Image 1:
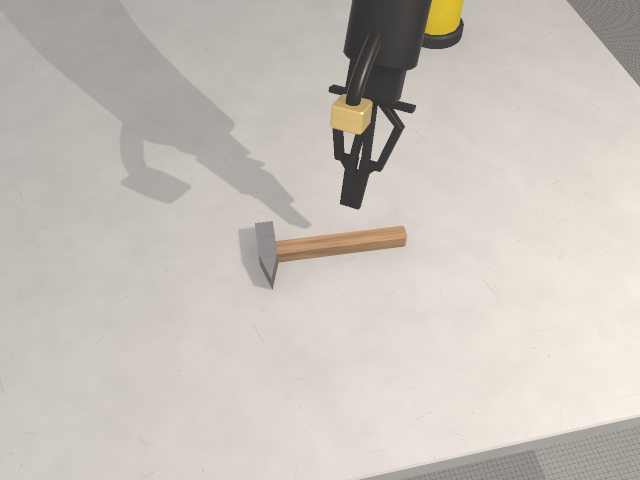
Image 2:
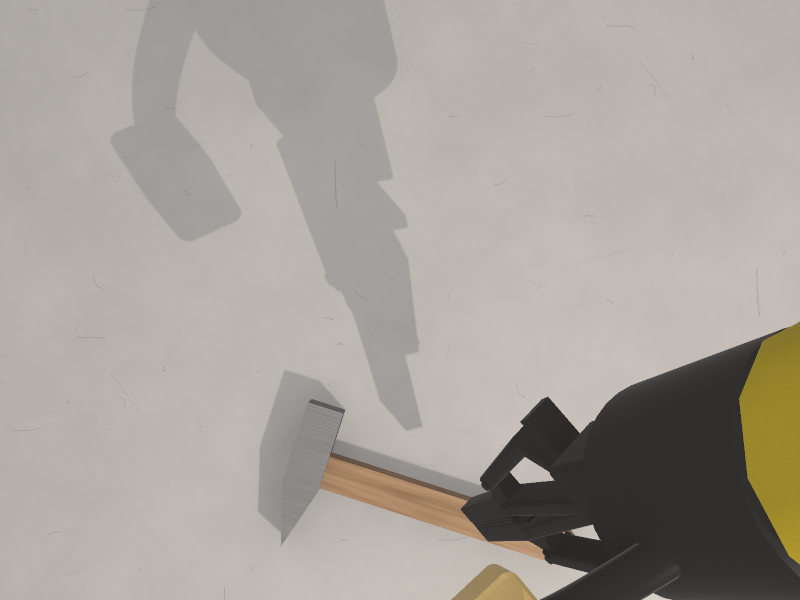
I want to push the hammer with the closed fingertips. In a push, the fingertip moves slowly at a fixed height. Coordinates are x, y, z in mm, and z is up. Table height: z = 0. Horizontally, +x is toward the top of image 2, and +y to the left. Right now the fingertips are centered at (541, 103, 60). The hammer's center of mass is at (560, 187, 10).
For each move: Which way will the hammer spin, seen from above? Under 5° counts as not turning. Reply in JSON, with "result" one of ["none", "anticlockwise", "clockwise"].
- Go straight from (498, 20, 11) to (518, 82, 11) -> {"result": "none"}
